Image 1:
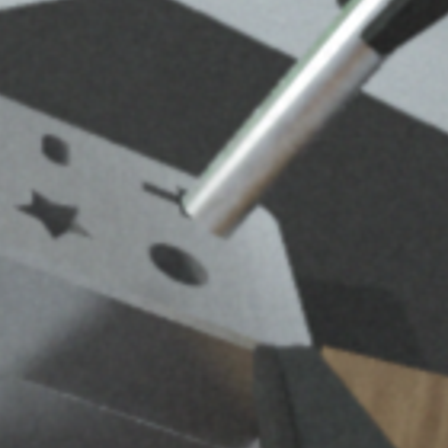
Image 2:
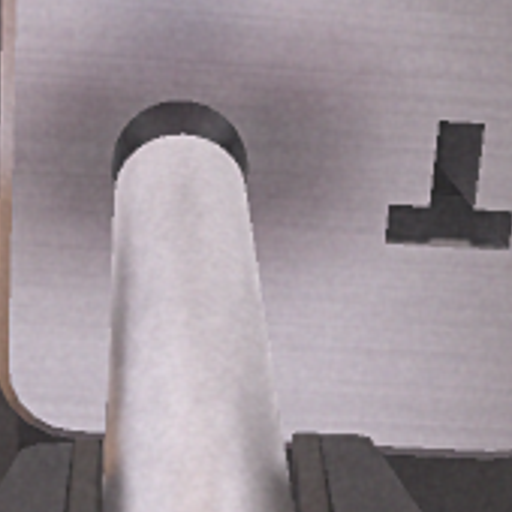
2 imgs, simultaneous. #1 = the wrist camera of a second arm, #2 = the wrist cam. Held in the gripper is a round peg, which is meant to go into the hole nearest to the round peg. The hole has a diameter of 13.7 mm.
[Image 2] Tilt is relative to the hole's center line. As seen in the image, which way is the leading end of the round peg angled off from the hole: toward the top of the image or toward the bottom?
top
